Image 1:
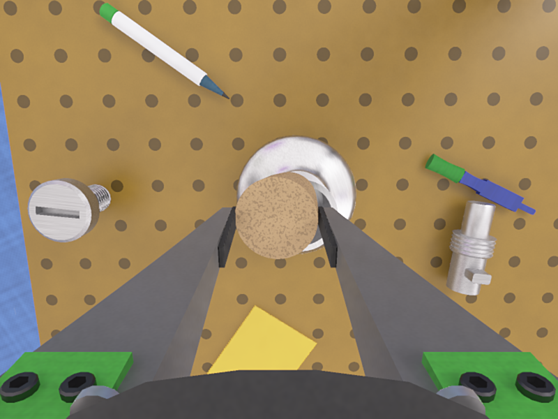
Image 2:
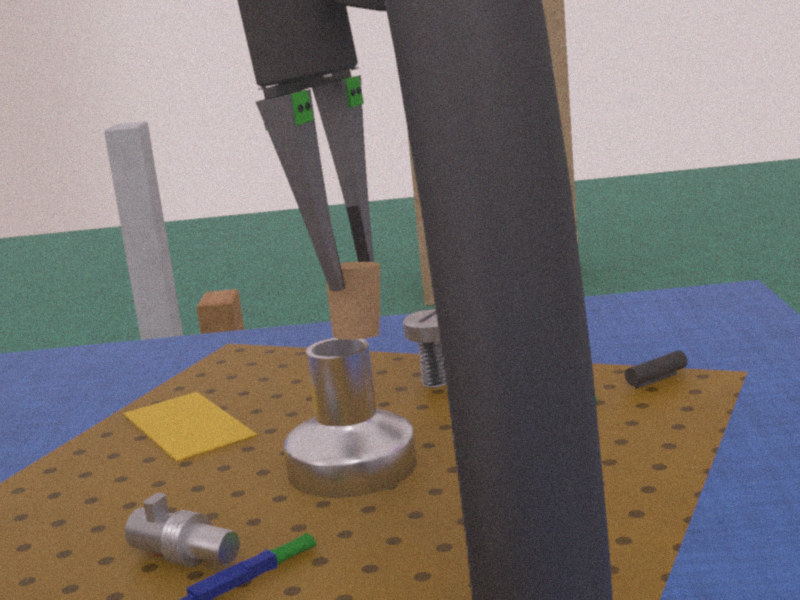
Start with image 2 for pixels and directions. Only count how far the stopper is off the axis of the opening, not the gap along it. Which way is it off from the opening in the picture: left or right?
Right

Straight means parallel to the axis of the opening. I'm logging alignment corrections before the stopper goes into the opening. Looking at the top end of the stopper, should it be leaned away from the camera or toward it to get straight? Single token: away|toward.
toward

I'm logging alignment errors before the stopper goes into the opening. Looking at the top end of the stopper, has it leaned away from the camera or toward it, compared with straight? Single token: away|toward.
away

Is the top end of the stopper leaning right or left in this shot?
Right.

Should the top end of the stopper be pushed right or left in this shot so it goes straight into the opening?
Left.

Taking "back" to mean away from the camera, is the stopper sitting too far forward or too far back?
too far back
